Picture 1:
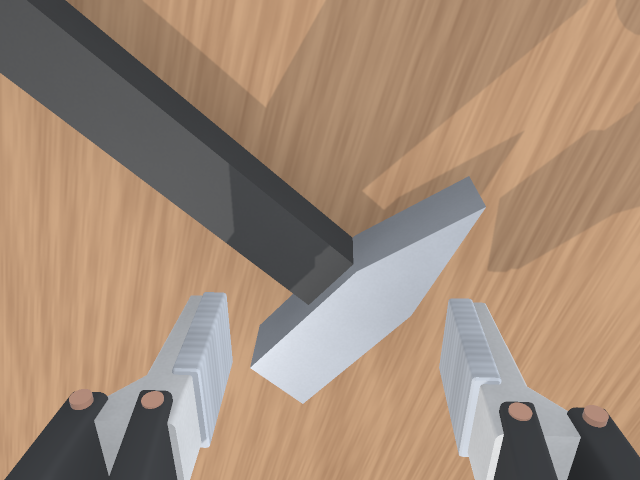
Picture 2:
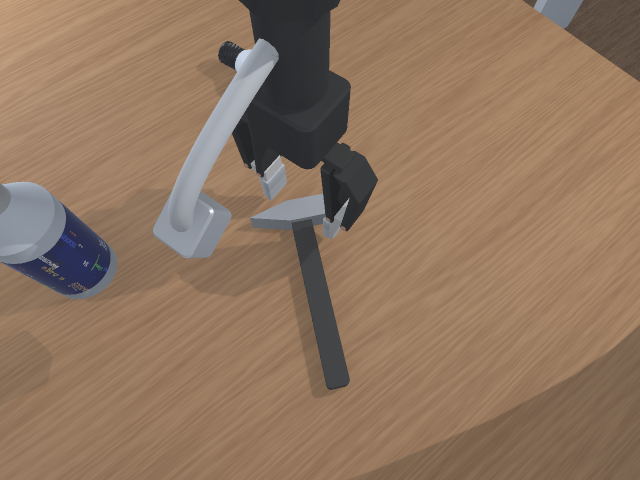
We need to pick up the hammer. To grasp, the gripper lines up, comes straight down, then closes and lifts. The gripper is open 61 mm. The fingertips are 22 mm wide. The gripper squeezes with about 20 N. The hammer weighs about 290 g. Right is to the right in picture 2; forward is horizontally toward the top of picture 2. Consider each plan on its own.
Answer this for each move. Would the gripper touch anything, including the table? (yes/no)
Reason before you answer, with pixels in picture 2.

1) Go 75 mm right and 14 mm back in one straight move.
Path of the gripper's tip: [304, 208] to [383, 221]
Height above the table: 29 mm to 29 mm
Nothing is in the way.
Answer: no

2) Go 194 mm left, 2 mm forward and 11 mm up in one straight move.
Path of the gripper's tip: [304, 208] to [97, 201]
Height above the table: 29 mm to 40 mm
Nothing is in the way.
Answer: no

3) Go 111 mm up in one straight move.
Path of the gripper's tip: [304, 208] to [299, 136]
Height above the table: 29 mm to 140 mm
Nothing is in the way.
Answer: no
